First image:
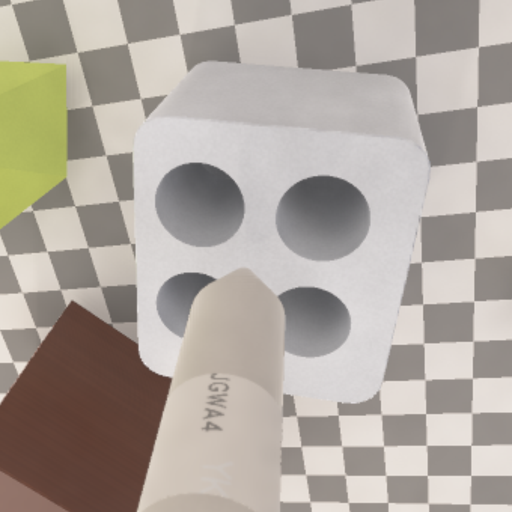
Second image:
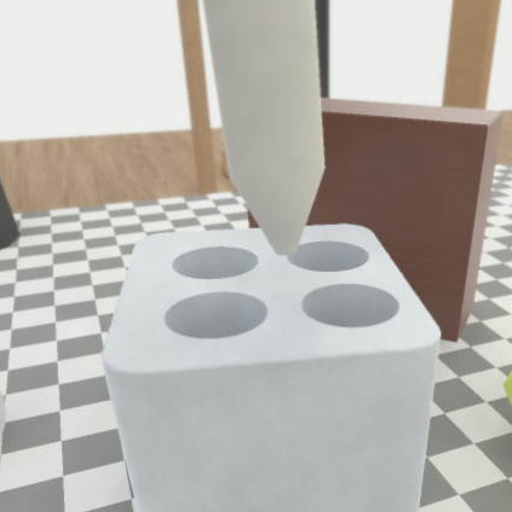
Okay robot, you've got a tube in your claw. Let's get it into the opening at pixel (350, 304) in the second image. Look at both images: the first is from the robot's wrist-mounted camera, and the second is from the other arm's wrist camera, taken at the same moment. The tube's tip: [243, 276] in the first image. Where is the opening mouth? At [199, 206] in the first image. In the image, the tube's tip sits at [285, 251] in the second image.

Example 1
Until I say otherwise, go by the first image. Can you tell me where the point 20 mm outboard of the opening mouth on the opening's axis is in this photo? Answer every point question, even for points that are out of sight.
[181, 244]
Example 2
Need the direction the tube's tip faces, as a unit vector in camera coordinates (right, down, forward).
[0.11, -0.52, 0.85]
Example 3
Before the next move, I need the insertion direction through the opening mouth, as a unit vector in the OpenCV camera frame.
[0.18, -0.53, 0.83]
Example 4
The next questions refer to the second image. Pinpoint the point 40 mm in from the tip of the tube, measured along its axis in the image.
[265, 57]
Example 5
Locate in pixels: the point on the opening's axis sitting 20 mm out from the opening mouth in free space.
[352, 216]
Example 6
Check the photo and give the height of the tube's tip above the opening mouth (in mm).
8 mm
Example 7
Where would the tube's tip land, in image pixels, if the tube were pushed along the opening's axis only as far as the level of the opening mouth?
[287, 283]
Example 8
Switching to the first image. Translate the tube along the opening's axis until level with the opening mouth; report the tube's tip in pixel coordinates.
[248, 260]
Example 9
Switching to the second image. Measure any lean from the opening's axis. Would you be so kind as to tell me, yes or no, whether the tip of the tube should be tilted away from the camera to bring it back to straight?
No
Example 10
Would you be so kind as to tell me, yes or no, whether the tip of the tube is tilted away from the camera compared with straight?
Yes
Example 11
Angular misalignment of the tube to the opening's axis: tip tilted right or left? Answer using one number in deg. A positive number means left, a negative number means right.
-4
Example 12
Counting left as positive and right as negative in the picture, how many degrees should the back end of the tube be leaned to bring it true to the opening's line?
-4°
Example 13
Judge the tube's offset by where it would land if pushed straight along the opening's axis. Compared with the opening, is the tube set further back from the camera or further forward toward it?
Further back
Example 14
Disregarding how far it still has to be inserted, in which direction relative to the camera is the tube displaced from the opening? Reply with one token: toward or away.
away
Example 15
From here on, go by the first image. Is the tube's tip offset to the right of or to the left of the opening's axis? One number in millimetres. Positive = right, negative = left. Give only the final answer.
+16
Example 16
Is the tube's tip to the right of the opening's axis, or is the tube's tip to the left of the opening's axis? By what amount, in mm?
right, 16 mm
